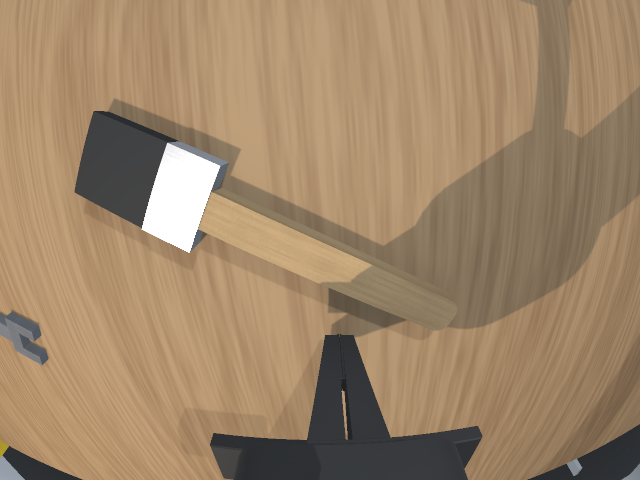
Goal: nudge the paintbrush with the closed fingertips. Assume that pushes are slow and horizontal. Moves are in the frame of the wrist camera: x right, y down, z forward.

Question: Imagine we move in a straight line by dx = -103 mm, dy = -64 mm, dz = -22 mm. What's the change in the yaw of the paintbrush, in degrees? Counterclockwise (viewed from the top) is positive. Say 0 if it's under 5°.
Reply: 0
